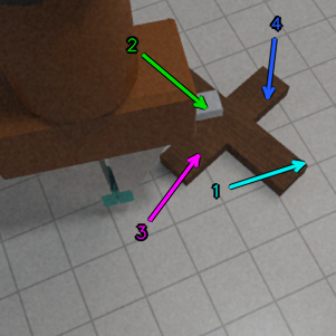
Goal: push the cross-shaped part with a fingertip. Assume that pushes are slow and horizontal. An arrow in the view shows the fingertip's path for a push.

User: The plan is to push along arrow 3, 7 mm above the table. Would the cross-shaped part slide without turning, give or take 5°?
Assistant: Yes.
